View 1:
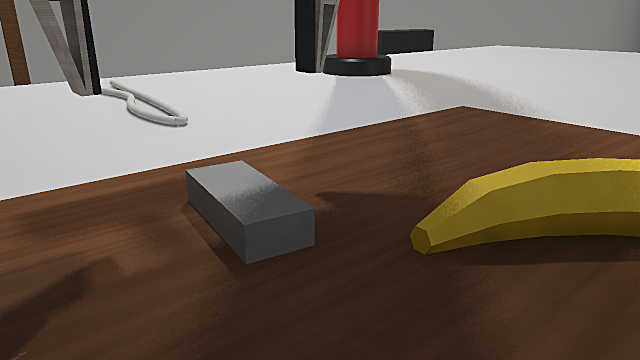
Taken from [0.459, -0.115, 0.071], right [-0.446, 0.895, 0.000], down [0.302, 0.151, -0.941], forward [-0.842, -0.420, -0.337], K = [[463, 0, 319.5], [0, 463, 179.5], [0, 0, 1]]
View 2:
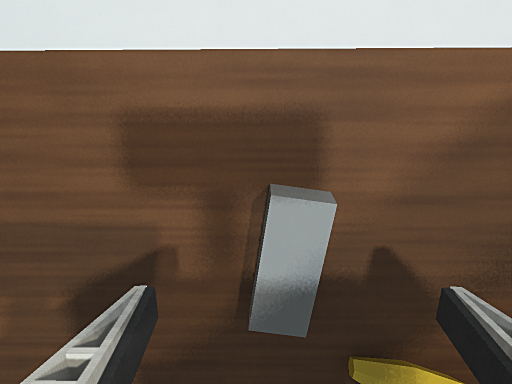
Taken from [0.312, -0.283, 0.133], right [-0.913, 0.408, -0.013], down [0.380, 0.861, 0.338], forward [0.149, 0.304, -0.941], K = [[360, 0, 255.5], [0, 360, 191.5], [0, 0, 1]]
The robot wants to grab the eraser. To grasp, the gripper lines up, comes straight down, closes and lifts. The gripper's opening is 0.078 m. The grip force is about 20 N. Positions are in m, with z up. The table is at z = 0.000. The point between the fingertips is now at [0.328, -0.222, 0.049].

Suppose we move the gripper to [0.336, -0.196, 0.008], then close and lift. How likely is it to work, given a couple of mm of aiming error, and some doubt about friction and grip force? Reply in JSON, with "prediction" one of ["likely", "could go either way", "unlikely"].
{"prediction": "likely"}

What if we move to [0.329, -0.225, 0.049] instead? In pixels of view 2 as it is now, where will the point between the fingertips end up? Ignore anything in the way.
[288, 293]

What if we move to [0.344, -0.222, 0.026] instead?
[247, 273]
